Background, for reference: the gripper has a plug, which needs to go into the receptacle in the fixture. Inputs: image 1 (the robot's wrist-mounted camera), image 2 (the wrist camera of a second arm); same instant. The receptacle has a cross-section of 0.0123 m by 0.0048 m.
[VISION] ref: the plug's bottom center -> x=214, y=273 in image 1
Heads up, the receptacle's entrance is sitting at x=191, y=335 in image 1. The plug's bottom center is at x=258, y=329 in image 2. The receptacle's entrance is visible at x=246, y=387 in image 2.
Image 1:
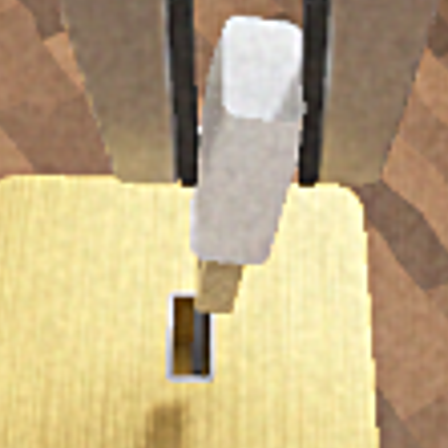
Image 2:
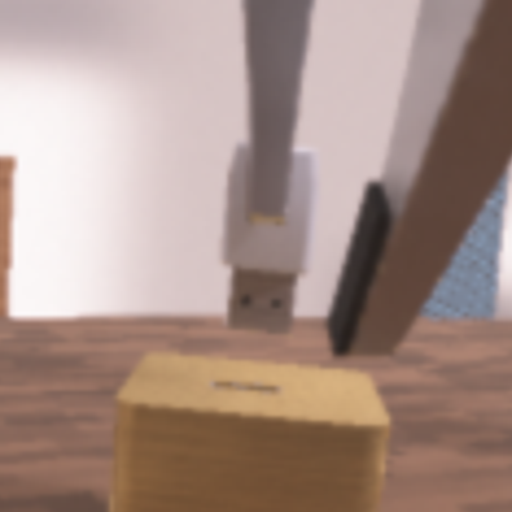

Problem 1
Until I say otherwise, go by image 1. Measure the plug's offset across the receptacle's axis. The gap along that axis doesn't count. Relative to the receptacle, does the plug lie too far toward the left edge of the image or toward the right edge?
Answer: It lies too far toward the right edge.

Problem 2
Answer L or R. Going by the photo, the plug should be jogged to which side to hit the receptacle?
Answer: L

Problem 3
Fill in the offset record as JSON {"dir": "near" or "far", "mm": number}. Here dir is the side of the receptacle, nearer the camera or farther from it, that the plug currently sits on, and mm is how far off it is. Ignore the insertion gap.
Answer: {"dir": "far", "mm": 1}

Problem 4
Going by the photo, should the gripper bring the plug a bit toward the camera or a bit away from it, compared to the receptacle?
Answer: A bit toward the camera, 1 mm.

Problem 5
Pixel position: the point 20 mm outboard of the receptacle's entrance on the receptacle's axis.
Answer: x=193, y=238

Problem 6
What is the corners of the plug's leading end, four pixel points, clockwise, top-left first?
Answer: x=196, y=231, x=233, y=235, x=232, y=315, x=194, y=312

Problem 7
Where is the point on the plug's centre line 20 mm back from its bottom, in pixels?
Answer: x=241, y=160

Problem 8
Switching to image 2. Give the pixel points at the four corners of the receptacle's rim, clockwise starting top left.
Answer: x=214, y=381, x=278, y=387, x=278, y=392, x=213, y=386

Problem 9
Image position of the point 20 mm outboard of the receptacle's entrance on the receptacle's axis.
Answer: x=255, y=282

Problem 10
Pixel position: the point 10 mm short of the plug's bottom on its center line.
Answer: x=264, y=276

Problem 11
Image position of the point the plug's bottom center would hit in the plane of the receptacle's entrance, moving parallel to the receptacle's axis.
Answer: x=253, y=390

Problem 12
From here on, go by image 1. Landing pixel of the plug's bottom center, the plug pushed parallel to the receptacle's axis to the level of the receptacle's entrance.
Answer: x=211, y=327
